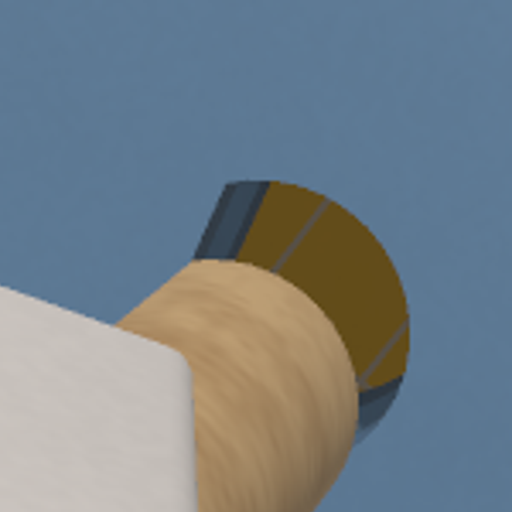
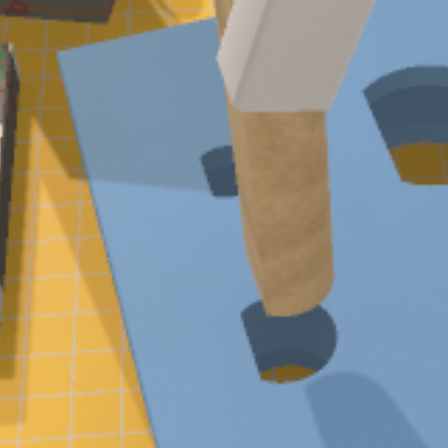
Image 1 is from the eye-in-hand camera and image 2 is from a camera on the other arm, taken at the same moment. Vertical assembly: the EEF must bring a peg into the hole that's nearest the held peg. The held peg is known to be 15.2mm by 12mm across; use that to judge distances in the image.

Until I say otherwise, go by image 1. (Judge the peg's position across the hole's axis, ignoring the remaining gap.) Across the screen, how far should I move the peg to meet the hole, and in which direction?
0.9 mm to the left
